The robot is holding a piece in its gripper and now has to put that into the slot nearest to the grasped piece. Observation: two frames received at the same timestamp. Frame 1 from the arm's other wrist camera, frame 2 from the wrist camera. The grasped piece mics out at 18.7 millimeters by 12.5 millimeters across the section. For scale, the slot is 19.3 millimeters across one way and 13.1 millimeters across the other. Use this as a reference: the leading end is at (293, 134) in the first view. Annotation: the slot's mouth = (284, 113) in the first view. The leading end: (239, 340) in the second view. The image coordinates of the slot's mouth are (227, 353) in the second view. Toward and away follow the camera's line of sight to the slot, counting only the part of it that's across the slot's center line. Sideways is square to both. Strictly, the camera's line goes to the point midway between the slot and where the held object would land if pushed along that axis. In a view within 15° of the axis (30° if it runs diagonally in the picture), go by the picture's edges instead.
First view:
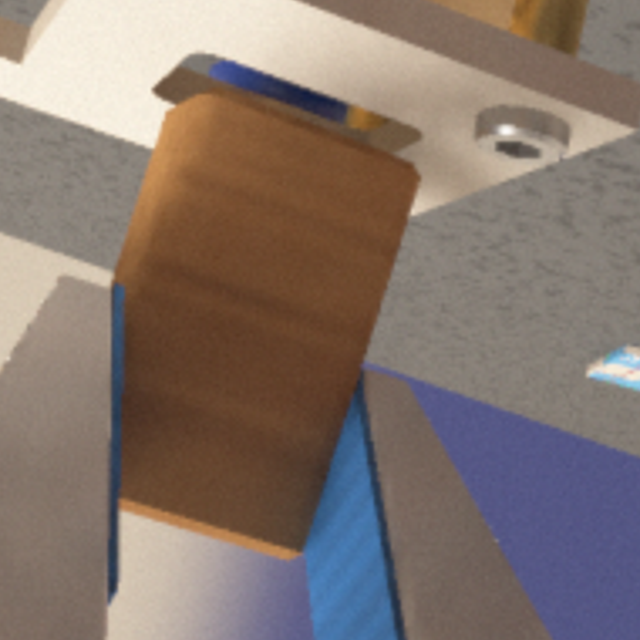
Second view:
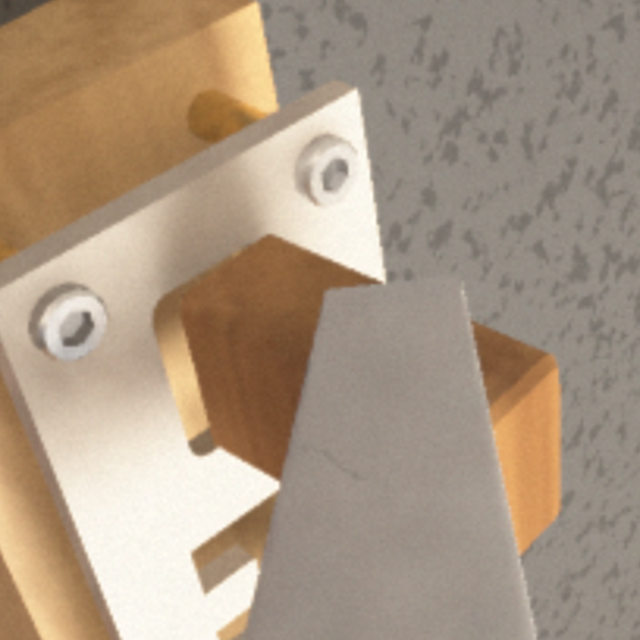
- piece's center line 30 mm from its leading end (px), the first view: (177, 500)
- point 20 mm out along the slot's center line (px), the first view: (221, 360)
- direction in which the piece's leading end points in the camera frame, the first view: [0.30, -0.95, 0.03]
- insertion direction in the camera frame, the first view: [0.25, -0.96, 0.14]
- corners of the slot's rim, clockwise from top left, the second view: (146, 305), (263, 235), (298, 394), (194, 465)
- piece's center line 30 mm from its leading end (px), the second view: (504, 473)
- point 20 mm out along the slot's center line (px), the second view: (373, 449)
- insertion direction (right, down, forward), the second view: [-0.66, -0.43, 0.61]
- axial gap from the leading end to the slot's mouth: 1.0 mm
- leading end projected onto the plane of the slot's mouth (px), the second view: (232, 336)
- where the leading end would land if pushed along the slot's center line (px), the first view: (296, 122)

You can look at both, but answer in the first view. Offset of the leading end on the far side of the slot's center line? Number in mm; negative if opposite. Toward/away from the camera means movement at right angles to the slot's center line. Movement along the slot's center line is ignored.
1.3

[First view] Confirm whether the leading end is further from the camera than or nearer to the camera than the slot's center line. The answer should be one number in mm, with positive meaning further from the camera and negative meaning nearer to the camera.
1.3

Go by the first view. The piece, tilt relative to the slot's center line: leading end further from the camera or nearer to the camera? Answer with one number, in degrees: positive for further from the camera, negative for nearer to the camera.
-5.9

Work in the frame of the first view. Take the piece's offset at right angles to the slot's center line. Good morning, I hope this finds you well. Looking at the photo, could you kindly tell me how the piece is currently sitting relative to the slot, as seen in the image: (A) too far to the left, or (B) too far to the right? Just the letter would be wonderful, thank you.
B

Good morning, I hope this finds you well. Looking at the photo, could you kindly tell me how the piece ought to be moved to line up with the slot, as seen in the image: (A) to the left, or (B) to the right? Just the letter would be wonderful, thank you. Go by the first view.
A

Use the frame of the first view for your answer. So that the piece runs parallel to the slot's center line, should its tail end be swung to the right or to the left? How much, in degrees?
right, 3.5 degrees

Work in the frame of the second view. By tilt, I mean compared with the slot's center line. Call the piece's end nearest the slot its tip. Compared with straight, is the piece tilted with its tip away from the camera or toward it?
It's tilted with its tip toward the camera.

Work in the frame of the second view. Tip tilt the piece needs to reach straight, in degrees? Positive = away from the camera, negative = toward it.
+5.0°
